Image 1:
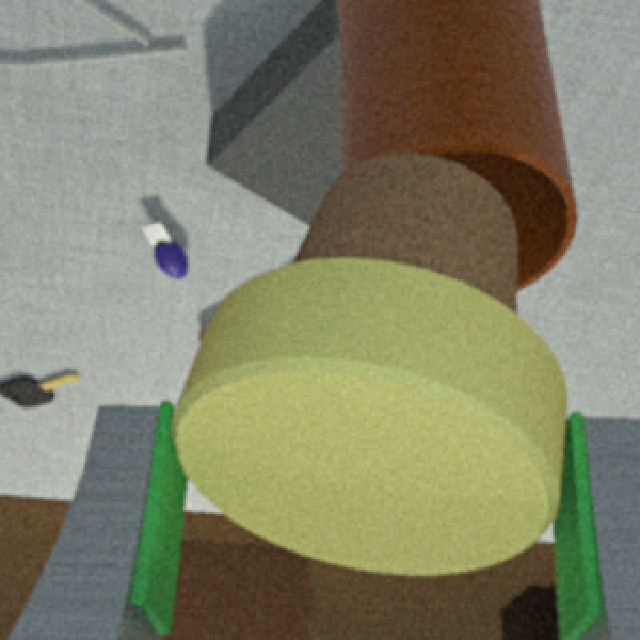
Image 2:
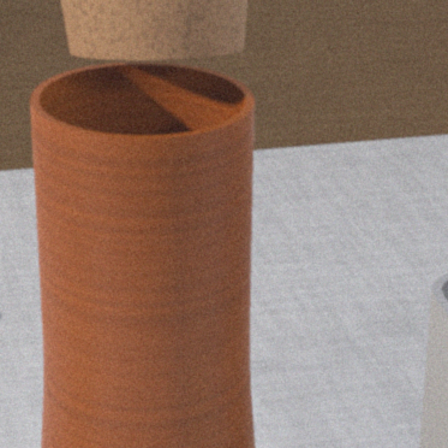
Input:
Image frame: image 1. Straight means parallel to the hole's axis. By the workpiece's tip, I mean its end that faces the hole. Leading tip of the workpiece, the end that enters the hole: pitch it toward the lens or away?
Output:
Toward the lens
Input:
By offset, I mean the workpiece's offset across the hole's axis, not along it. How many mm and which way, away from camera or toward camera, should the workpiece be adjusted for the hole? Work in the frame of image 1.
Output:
6.5 mm away from the camera.
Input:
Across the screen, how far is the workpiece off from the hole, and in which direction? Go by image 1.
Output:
5.8 mm to the left
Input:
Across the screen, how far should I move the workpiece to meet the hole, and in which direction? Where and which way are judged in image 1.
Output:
5.8 mm to the right
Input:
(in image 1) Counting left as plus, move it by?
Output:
-5.8 mm
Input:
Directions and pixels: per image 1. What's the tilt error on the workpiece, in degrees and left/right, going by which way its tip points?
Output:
11° right
